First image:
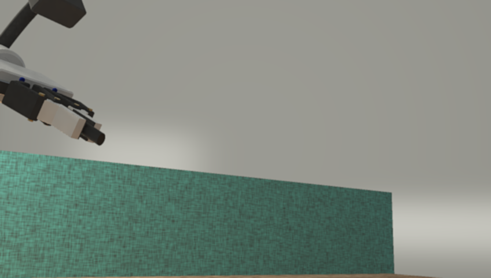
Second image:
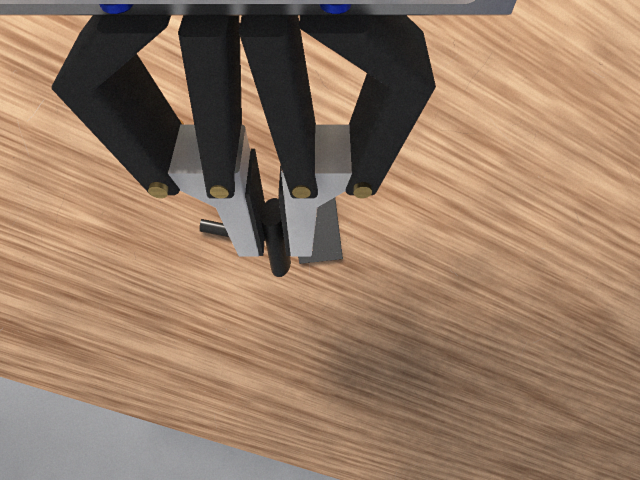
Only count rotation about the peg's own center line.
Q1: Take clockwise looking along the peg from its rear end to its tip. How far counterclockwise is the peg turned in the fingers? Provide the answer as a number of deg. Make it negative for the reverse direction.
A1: -8

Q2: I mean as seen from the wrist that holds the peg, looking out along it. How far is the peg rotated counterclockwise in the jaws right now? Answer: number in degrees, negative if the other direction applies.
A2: -8
